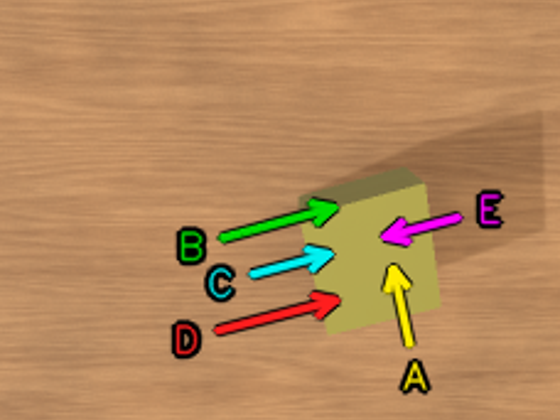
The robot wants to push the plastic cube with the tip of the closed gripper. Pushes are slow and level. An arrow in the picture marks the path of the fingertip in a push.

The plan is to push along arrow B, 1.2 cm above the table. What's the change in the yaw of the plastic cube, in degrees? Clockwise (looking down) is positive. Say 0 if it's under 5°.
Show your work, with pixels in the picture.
The push goes from [222, 238] to [333, 207].
In the picture, it goes mostly right.
The center of mass is at [366, 249]. Projected to the push's height, it's at [364, 243].
The push's line passes above the center of mass.
Pushing right, above the center of mass, turns it clockwise.
Answer: 28
